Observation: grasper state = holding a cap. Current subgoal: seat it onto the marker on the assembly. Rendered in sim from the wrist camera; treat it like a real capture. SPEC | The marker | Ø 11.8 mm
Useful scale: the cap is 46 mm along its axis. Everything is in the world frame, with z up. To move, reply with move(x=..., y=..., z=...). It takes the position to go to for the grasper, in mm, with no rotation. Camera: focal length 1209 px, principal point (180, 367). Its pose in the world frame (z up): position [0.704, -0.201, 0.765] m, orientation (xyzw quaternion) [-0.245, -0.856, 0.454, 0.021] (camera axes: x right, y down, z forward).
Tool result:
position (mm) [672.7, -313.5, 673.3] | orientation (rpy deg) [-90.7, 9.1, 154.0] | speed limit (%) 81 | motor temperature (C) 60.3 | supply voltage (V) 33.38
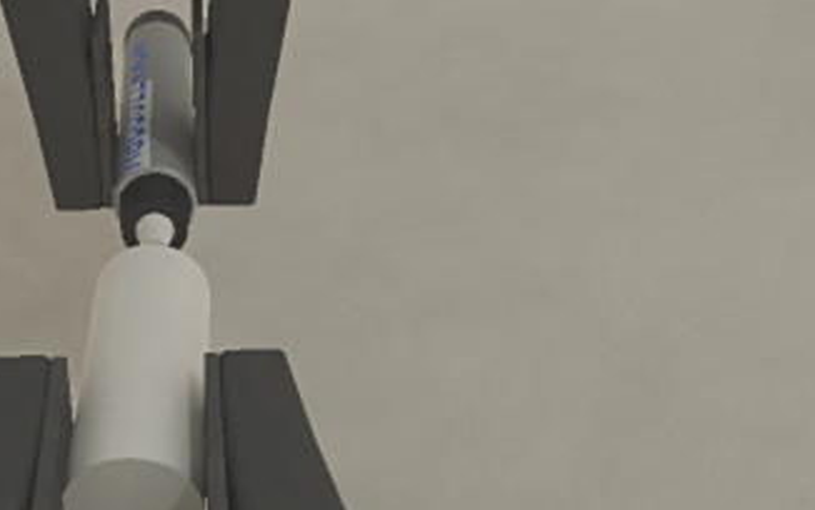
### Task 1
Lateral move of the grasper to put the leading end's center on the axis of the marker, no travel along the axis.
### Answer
move(x=672.9, y=-313.6, z=671.8)
